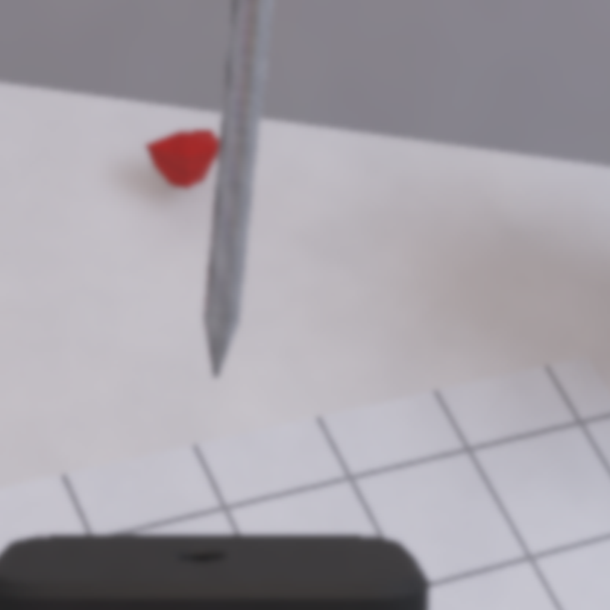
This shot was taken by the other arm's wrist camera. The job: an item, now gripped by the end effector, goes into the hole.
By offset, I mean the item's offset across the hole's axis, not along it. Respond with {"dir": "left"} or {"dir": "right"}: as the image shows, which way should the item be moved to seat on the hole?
{"dir": "left"}
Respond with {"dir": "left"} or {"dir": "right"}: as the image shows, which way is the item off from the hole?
{"dir": "right"}
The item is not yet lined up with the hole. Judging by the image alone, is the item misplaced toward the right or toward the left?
Toward the right
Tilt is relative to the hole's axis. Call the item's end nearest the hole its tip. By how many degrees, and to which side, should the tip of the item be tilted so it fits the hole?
6° to the right
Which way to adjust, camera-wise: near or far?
Far.
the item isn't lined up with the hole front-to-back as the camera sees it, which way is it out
forward, toward the camera
